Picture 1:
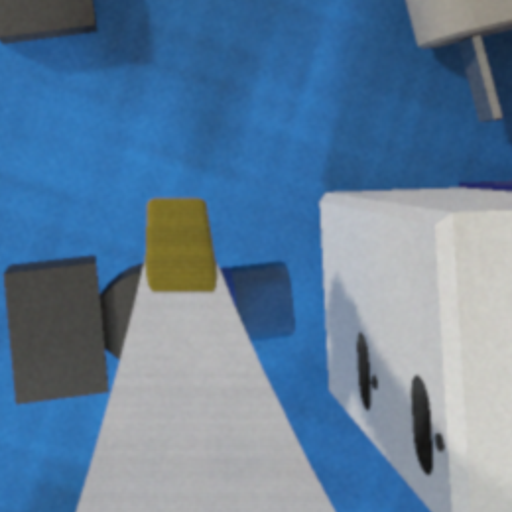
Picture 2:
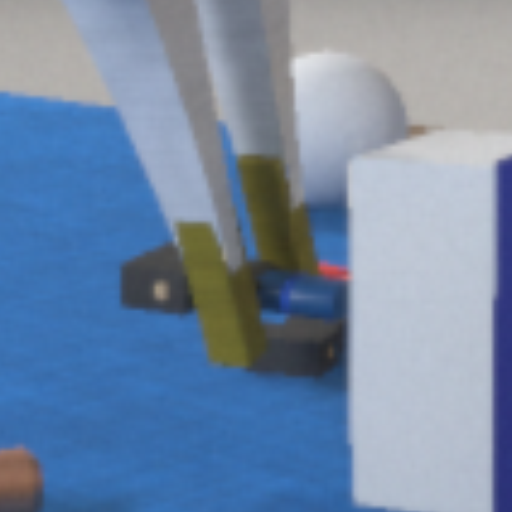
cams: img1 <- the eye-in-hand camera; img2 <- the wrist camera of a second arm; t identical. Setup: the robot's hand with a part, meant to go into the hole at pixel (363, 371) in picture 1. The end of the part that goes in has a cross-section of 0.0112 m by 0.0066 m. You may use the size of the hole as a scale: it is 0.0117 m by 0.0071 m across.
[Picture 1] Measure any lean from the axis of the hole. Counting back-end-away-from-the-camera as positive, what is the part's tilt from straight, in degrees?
-2 degrees

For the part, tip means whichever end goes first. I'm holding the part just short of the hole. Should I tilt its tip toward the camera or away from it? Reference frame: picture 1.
Toward the camera.

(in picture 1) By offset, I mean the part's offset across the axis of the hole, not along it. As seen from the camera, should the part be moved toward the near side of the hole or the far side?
far

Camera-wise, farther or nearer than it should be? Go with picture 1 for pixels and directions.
Nearer

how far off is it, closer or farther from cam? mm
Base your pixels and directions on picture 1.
closer, 6.5 mm

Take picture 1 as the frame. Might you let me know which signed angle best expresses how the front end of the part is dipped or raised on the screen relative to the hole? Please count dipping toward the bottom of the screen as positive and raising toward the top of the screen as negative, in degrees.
-5°

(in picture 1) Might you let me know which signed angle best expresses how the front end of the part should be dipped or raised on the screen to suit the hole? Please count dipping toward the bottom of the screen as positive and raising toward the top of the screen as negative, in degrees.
+5°

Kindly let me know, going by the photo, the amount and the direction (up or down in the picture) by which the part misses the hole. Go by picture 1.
Up, 11.0 mm

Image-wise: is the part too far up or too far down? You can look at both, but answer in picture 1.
Too far up
